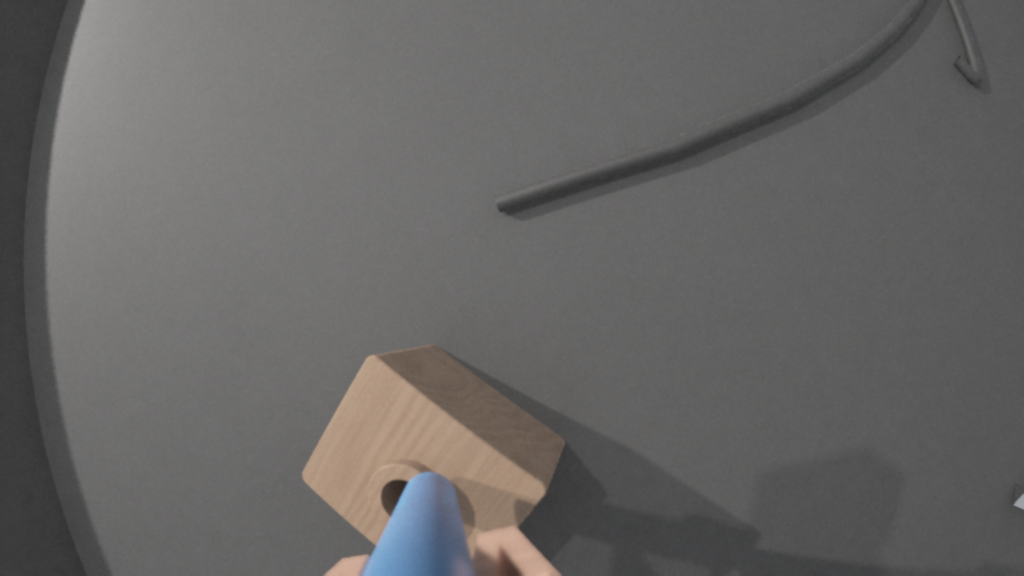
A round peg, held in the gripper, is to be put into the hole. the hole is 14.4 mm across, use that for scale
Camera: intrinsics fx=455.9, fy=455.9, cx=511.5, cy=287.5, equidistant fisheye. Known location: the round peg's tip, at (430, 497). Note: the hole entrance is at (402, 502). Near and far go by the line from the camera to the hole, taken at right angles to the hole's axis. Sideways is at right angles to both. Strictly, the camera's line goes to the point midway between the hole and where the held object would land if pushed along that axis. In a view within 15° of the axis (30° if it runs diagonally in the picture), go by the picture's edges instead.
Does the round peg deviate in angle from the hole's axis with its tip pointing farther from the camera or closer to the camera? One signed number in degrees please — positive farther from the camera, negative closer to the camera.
25
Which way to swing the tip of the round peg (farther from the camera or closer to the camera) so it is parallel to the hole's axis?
closer
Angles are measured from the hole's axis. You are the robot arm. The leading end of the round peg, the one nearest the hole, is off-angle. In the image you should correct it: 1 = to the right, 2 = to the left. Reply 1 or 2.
1
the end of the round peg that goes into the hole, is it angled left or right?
left
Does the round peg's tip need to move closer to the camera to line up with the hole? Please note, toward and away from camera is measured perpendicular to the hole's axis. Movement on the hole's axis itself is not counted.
no
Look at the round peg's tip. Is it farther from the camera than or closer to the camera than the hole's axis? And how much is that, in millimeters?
closer, 13.4 mm
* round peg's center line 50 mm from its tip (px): (424, 551)
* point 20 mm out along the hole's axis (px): (368, 531)
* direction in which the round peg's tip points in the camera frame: [-0.16, 0.28, 0.95]
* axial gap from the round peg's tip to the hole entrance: 8.2 mm
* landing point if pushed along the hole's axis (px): (441, 486)
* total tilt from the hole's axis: 25°
